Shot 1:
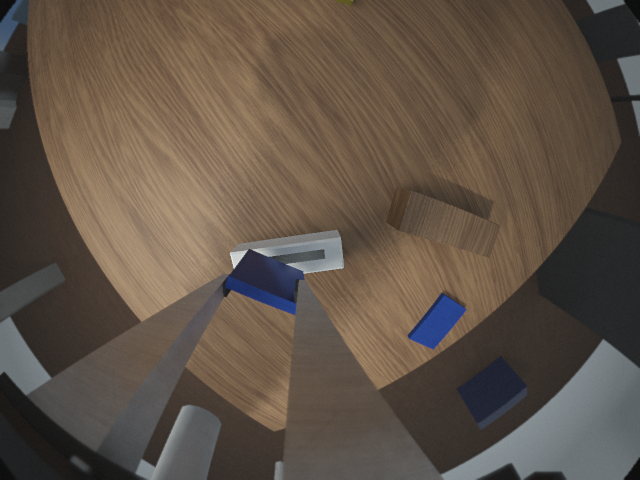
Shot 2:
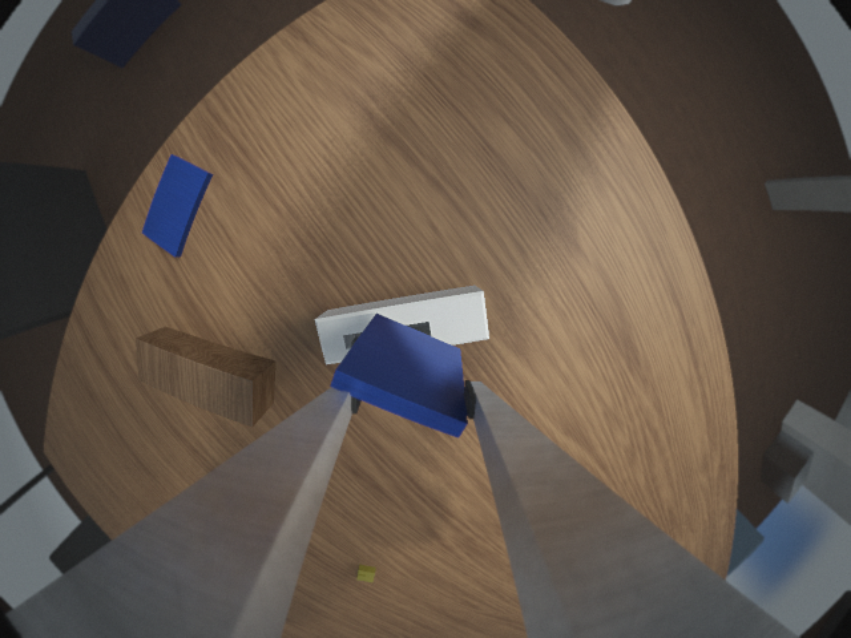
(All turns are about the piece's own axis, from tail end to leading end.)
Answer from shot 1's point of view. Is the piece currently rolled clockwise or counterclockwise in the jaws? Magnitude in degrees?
20° clockwise
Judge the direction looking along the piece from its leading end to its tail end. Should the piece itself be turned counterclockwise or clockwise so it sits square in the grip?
Clockwise
